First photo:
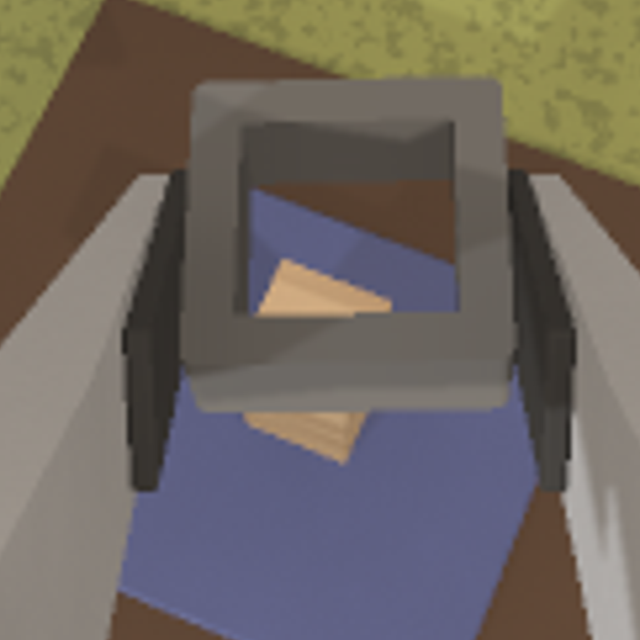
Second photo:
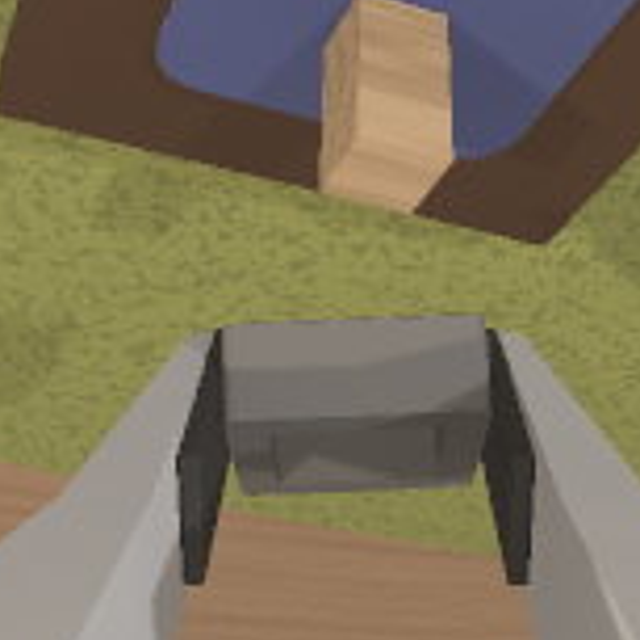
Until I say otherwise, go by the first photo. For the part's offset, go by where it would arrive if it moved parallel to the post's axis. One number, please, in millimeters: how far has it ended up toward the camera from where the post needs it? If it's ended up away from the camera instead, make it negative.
+5 mm

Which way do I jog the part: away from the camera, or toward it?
away

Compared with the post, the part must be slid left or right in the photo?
Left

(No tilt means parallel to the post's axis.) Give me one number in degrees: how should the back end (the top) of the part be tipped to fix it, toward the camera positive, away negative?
+6°

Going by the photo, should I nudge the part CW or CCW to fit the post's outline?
Nudge it 22° CW.

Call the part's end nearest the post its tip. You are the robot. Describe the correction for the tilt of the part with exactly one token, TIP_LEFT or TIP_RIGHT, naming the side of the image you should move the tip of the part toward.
TIP_LEFT
